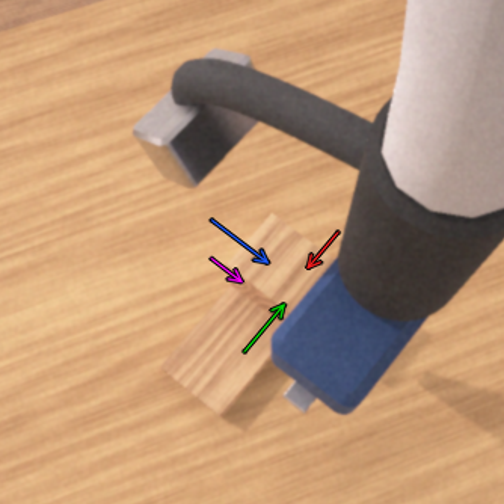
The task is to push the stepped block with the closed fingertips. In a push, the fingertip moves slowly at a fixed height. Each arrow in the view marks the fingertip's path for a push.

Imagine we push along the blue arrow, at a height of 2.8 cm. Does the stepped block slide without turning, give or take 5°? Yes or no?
No
